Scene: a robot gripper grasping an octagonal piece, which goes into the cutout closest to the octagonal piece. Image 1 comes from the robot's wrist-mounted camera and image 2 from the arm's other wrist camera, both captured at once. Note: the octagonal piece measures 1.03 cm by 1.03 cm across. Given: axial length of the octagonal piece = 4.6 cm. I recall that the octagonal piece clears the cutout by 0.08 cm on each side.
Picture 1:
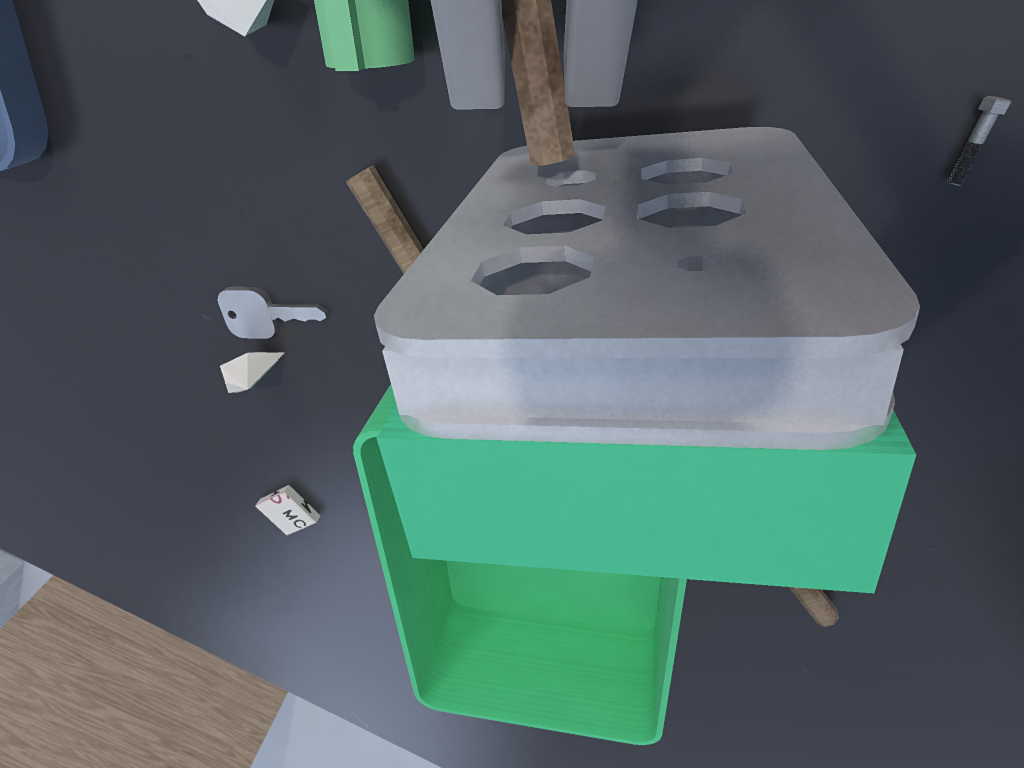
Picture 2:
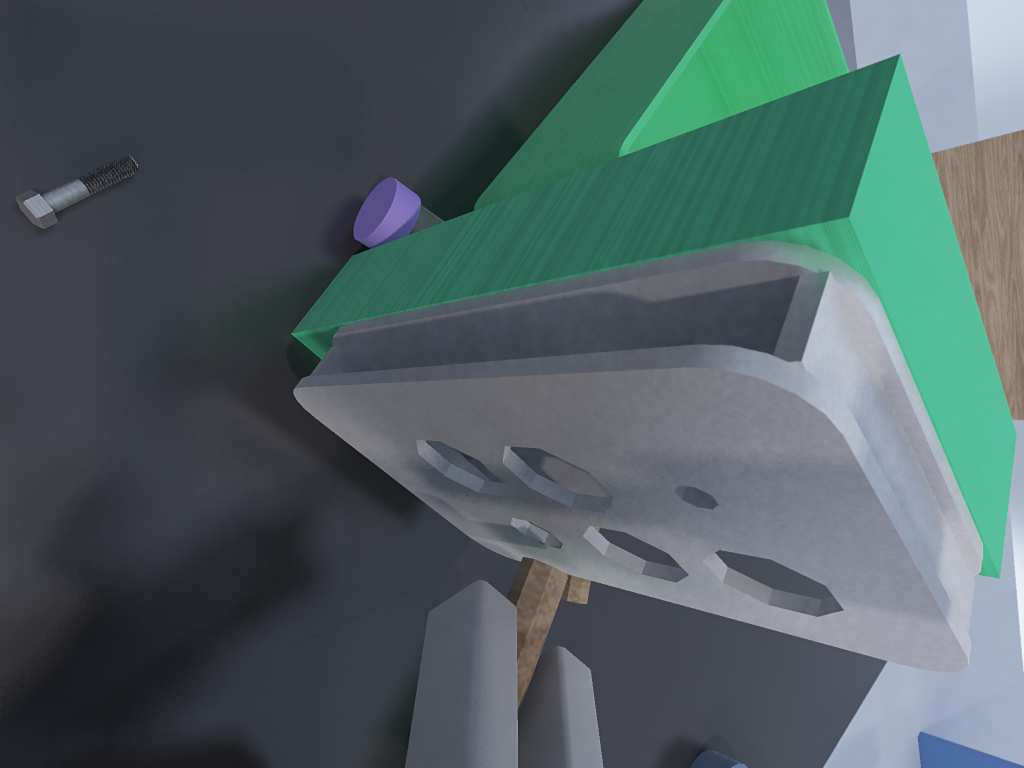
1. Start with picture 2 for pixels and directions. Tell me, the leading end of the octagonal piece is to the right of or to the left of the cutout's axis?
Right
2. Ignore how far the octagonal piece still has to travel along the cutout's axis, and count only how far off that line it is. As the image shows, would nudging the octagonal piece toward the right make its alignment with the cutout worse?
Yes
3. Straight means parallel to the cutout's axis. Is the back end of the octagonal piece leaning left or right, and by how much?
Right, 3.9°
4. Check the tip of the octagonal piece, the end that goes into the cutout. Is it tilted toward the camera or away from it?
Toward the camera
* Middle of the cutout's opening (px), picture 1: [569, 178]
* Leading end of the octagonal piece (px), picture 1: [552, 158]
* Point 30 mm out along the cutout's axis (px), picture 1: [560, 36]
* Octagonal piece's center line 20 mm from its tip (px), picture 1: [536, 63]
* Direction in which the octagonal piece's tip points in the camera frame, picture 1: [0.21, 0.83, 0.52]
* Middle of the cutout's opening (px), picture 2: [536, 533]
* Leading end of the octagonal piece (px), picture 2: [545, 567]
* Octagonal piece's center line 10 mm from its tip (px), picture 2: [528, 612]
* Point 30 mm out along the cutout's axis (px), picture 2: [473, 664]
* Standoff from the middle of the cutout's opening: 5.9 mm
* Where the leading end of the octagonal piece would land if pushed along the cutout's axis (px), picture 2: [556, 543]
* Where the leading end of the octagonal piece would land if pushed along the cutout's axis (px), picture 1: [554, 183]
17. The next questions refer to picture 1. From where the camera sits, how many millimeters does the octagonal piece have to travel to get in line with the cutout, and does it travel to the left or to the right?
3.7 mm, to the right
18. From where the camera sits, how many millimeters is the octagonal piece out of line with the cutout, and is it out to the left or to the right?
3.7 mm, to the left
